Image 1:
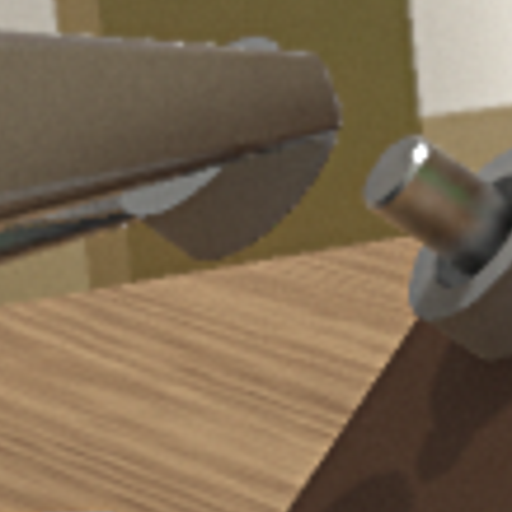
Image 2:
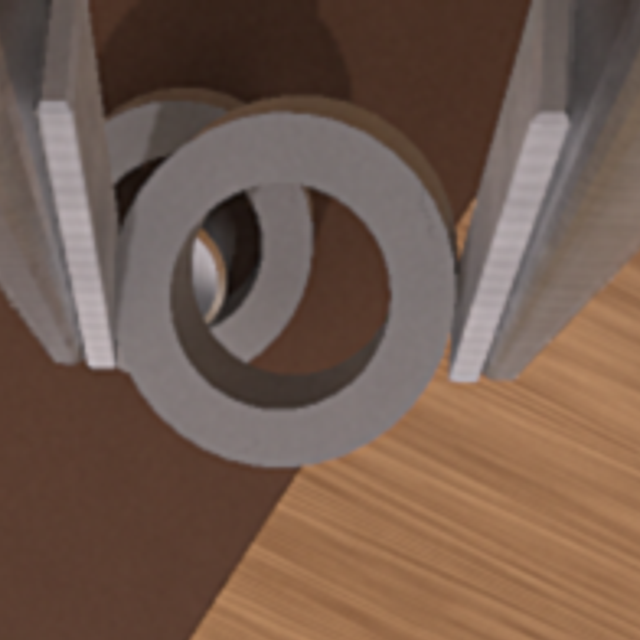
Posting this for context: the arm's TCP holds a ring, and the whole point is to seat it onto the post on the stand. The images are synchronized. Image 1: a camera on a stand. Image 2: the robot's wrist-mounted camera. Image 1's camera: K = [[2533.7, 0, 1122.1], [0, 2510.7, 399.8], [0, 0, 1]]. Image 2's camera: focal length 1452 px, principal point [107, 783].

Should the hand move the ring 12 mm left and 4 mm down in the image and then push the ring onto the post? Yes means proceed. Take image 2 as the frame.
No. Swing the ring's tail end 6° right, pivoting on its leading end. Then make that move, and slide it straight on.
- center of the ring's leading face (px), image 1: [261, 173]
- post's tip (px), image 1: [390, 169]
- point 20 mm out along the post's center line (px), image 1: [260, 78]
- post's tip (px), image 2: [163, 282]
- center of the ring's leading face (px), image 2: [293, 271]
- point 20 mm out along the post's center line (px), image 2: [142, 341]
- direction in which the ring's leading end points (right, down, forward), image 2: [0.22, -0.52, 0.82]
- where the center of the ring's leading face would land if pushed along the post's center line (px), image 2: [295, 245]
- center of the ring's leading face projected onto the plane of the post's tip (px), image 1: [326, 216]
